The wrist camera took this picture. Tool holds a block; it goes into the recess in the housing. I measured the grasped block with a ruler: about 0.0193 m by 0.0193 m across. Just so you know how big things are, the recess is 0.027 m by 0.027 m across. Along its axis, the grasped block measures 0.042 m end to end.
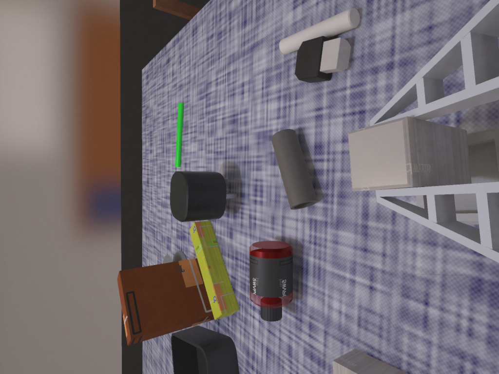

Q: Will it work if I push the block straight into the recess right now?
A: No. Move the block 6.8 mm toward the bottom of the picture. Then push it straight in.
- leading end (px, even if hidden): (440, 161)
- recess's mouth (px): (456, 179)
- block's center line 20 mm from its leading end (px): (413, 159)
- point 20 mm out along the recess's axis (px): (433, 179)
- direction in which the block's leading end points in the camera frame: [0.82, -0.02, 0.57]
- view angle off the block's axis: 23 deg
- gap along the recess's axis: 12.5 mm
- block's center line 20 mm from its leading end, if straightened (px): (413, 159)
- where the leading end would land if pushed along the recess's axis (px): (454, 162)
